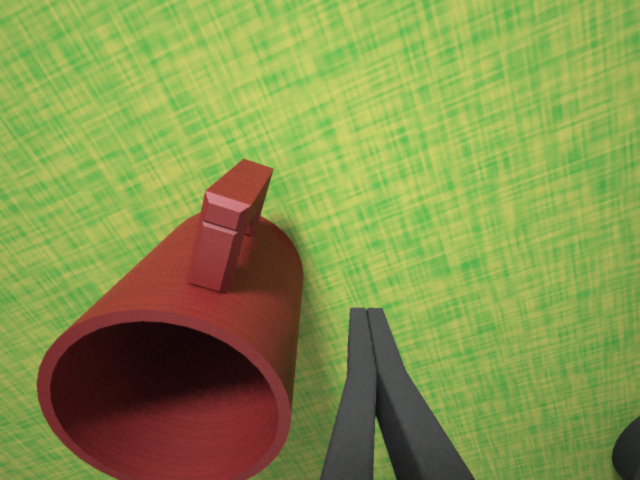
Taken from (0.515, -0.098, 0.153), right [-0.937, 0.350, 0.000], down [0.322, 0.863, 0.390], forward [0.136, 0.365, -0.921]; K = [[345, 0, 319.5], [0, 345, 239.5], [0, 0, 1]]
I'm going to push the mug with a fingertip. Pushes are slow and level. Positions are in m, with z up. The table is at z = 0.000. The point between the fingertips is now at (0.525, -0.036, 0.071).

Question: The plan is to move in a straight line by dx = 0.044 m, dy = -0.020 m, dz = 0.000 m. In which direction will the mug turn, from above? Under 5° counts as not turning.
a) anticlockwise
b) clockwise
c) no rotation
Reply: a
